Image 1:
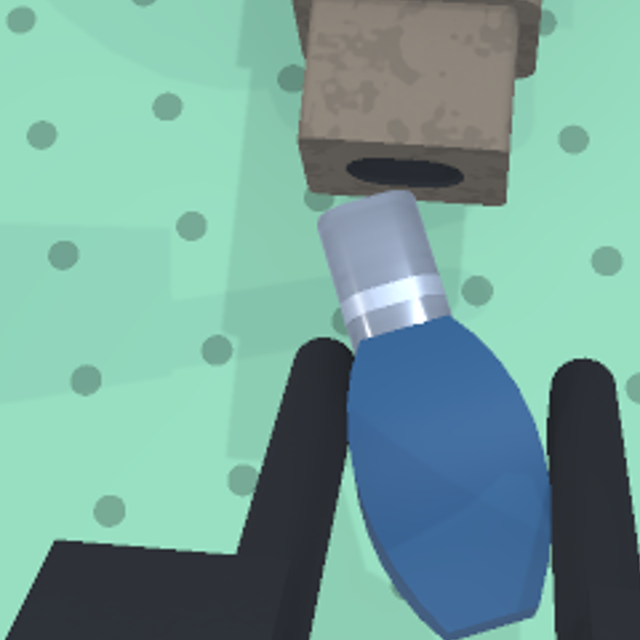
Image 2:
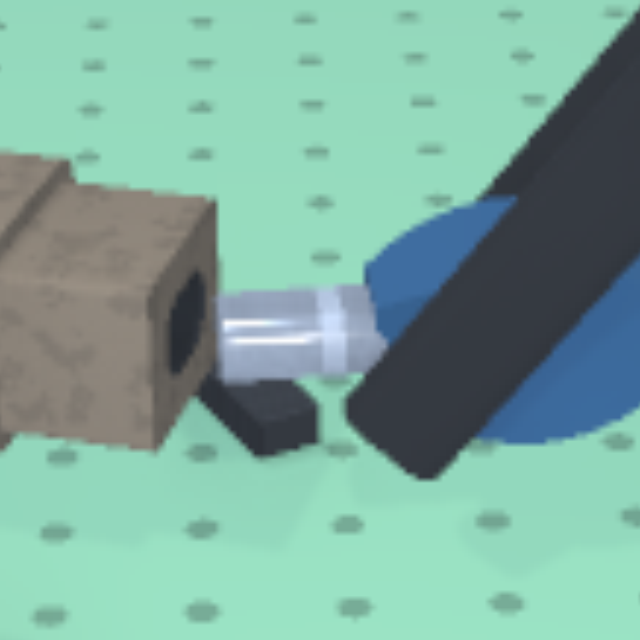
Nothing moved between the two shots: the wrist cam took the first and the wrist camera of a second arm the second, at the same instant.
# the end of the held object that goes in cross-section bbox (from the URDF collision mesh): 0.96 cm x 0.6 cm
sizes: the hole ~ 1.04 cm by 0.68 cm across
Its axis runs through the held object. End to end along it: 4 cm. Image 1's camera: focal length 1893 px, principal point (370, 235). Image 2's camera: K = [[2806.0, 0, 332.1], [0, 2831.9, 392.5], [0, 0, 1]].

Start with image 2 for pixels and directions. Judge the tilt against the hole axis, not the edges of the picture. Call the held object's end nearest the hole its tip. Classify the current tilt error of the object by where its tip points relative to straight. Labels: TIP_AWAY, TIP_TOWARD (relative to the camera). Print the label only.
TIP_TOWARD
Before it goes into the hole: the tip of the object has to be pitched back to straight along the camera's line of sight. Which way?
Away from the lens
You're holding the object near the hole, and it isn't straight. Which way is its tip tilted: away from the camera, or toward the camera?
toward
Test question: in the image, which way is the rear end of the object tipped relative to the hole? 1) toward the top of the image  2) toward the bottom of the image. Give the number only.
1
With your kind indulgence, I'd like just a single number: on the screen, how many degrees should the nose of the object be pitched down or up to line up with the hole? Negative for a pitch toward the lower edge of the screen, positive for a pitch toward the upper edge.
+11°
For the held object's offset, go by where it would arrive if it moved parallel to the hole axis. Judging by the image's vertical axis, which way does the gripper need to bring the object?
Up
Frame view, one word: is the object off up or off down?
down
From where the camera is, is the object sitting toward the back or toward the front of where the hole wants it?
front
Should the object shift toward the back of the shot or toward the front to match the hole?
Toward the back
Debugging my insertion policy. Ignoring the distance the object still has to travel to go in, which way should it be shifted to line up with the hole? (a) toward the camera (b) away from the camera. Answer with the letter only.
b
